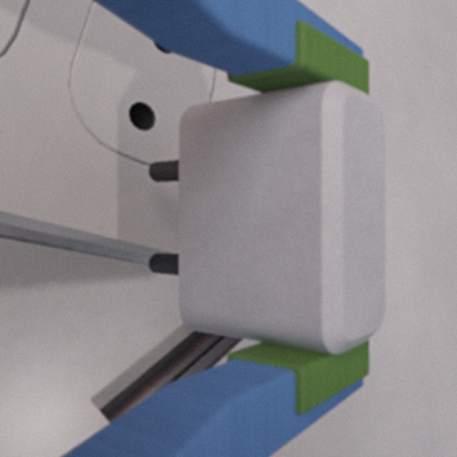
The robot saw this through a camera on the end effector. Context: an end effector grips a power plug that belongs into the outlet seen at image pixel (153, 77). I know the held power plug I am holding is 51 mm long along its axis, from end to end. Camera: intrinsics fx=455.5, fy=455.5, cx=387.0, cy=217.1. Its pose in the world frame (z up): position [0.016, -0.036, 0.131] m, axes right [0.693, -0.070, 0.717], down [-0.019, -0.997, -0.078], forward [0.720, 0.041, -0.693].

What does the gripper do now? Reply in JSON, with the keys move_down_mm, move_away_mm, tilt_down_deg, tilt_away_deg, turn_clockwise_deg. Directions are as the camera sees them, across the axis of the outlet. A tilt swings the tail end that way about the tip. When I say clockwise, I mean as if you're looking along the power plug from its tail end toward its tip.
{"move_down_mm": -29.3, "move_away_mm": 10.1, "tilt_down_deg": 0, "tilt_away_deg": 0, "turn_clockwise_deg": 16}

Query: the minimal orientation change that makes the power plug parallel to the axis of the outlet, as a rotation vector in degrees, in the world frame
[0, 0, 0]

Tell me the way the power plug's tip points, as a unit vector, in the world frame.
[-0.28, 0.08, -0.96]

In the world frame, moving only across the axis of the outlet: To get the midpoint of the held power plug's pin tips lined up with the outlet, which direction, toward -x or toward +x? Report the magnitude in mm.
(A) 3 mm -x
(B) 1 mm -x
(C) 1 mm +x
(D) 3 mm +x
D

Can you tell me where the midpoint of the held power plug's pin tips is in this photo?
(156, 217)

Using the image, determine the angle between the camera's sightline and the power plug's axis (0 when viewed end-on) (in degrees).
35°

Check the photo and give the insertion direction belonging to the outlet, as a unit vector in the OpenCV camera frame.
[-0.88, 0.00, 0.47]

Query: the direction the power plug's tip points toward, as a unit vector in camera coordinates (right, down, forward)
[-0.88, 0.00, 0.47]

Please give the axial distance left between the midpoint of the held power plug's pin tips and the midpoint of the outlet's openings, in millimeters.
5 mm

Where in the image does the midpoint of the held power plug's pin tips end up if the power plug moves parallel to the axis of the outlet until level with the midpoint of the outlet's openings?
(141, 217)

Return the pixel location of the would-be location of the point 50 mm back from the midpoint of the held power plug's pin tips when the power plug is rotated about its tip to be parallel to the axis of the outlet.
(362, 217)

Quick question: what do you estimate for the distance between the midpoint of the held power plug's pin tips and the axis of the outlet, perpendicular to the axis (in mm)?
31 mm
